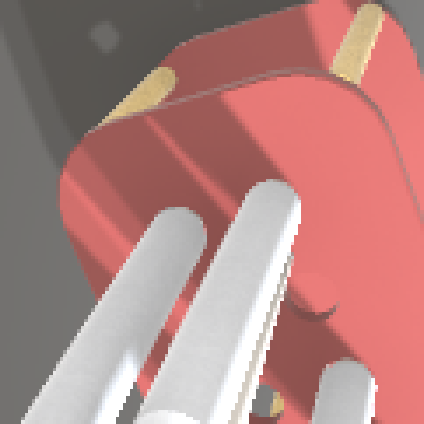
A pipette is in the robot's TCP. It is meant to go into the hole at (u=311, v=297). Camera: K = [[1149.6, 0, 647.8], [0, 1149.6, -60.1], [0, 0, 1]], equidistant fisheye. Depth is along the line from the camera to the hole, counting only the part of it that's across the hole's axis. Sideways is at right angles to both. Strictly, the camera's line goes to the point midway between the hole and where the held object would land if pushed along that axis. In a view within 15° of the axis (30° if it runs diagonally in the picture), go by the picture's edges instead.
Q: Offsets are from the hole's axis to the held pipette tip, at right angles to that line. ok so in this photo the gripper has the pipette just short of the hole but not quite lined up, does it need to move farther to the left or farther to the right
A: farther to the right
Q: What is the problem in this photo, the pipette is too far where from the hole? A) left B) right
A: A
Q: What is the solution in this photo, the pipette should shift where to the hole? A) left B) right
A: B
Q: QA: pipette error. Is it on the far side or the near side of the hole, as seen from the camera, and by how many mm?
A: Near side, 5.5 mm
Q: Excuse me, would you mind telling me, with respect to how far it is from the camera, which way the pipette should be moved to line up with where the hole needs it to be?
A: Farther from the camera
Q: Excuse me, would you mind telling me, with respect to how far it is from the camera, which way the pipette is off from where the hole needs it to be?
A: Too near the camera
